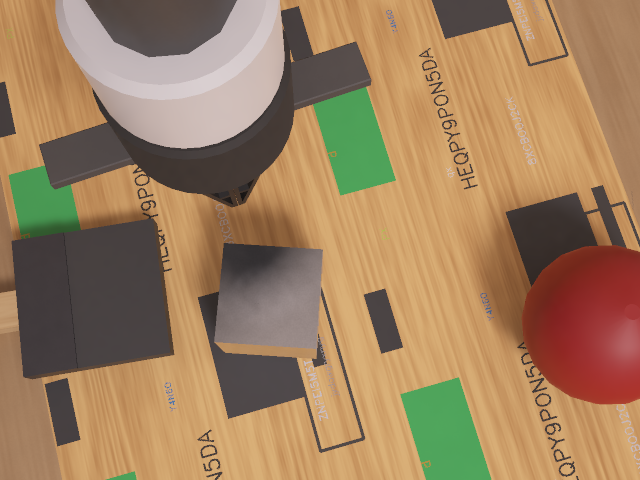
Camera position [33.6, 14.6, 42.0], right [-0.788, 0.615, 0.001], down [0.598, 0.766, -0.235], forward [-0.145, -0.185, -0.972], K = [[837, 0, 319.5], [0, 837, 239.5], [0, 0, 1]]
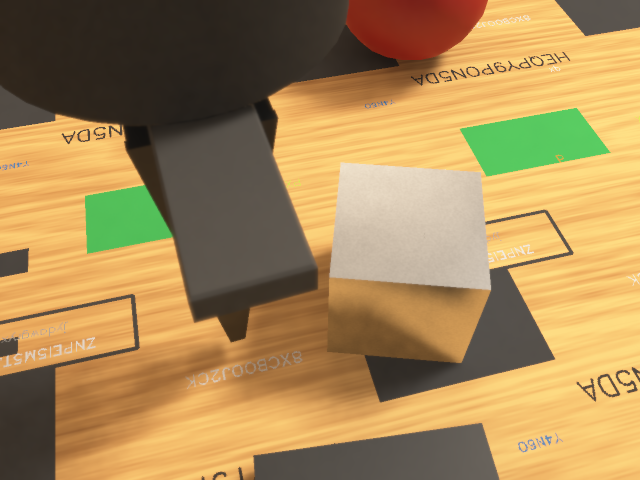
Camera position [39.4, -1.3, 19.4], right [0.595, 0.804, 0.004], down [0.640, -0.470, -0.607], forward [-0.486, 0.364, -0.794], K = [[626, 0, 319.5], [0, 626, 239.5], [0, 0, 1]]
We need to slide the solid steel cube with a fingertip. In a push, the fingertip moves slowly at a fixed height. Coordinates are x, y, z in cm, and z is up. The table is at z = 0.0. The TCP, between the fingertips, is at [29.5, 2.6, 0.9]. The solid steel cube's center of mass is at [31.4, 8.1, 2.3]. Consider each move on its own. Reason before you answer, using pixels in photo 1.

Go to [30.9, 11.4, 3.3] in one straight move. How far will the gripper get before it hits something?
Path of the gripper's tip: [237, 201] to [321, 348]
Height above the table: 0.9 cm to 3.3 cm
After 2.8 cm, a finger hits the solid steel cube at [240, 244].
Answer: About 2.8 cm

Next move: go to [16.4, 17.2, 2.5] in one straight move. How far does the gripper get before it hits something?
Path of the gripper's tip: [237, 201] to [631, 260]
Height above the table: 0.9 cm to 2.5 cm
After 16.3 cm, a finger hits the ball at [583, 247].
Answer: About 16.3 cm
